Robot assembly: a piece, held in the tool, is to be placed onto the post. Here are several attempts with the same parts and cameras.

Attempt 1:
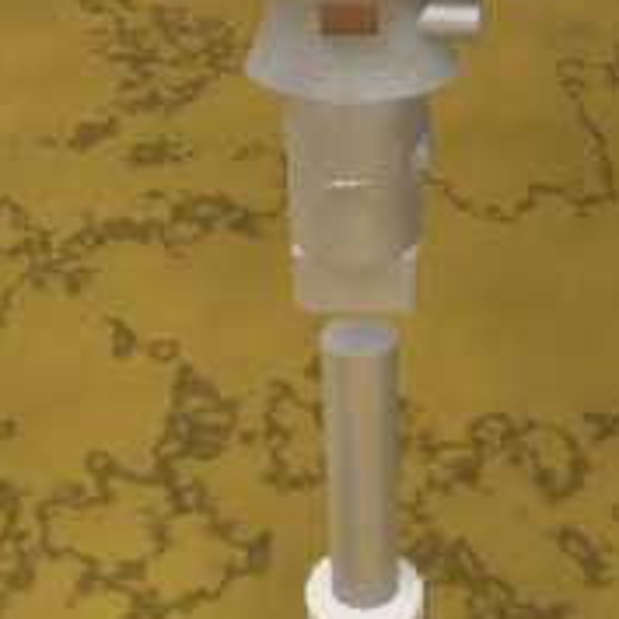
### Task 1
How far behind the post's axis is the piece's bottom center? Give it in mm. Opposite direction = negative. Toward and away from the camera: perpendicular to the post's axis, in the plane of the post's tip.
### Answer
0.0
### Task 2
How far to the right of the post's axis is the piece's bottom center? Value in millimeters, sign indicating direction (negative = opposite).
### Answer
0.0
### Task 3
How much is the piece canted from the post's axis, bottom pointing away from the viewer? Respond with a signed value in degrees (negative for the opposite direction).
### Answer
0
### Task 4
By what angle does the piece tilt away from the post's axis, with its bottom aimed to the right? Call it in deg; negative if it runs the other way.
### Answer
0
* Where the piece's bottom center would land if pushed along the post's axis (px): (359, 336)
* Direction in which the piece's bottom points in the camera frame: [0.00, 0.83, 0.56]
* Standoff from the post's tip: 10.2 mm

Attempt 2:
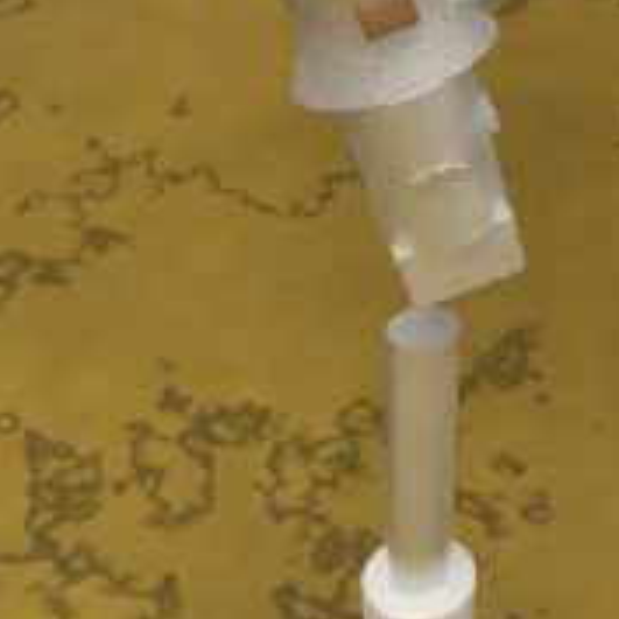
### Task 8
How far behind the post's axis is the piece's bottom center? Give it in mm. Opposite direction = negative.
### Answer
-1.2
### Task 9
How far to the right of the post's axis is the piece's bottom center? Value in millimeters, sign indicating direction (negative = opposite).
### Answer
4.1
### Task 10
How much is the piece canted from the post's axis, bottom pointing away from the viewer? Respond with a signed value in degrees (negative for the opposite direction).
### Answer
4
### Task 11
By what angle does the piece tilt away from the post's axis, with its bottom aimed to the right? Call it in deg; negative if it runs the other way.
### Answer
14
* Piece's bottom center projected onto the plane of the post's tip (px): (454, 334)
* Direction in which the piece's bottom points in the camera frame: [0.24, 0.77, 0.59]
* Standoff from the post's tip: 13.7 mm

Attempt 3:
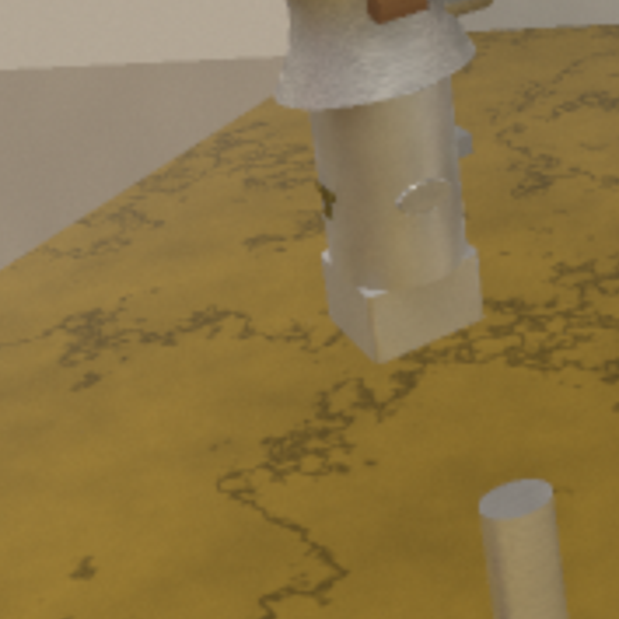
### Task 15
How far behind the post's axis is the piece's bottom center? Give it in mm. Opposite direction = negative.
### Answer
-3.1
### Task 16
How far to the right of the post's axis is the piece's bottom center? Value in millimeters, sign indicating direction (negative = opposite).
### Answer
-10.5
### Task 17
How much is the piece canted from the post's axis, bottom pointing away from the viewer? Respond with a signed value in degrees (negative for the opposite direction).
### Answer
10
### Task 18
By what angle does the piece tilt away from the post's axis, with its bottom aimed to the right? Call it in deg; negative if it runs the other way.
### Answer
-2
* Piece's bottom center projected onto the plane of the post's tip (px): (436, 523)
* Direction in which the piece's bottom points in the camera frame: [0.11, 0.91, 0.40]
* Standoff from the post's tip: 28.2 mm

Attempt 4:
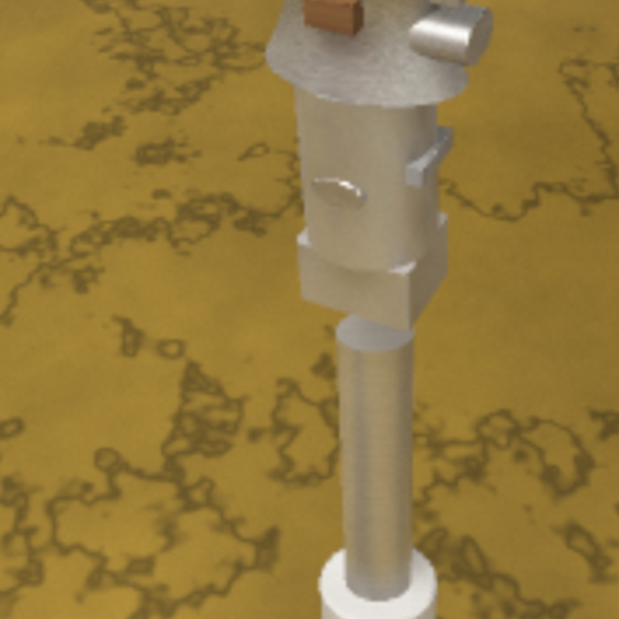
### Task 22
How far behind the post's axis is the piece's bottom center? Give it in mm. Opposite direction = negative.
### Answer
-3.5
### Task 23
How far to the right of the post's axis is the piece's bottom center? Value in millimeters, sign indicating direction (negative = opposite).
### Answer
0.0
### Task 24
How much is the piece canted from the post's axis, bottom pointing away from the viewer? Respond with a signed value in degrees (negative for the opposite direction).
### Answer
-2
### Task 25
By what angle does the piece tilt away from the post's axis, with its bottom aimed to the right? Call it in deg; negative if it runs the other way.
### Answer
1
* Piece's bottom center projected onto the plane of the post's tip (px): (375, 350)
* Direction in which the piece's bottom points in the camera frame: [0.03, 0.84, 0.54]
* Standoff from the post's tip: 11.6 mm

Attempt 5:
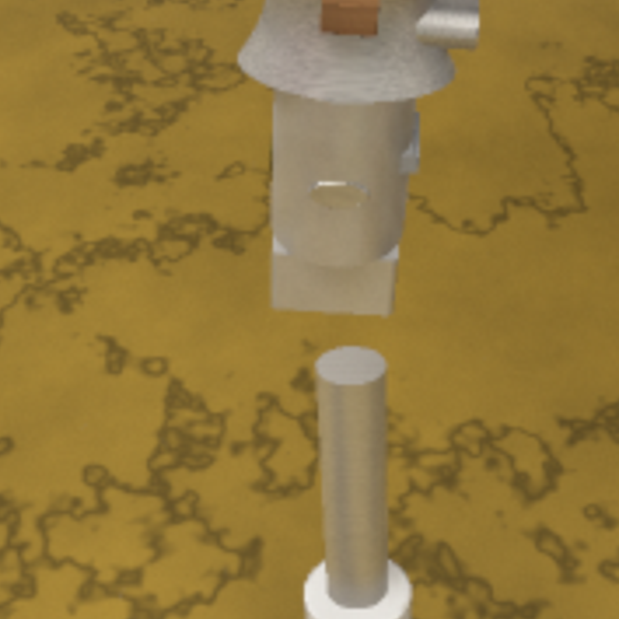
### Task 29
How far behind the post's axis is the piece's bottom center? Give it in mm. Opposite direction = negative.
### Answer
-12.2
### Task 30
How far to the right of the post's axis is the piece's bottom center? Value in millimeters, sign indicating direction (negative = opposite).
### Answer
-1.9
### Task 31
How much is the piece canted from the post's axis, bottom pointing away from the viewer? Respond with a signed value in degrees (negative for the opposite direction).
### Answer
0
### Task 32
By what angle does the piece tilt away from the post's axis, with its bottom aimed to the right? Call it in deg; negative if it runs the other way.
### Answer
-4
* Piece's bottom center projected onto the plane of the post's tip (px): (339, 431)
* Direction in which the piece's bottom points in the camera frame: [-0.07, 0.83, 0.56]
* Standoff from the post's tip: 28.8 mm
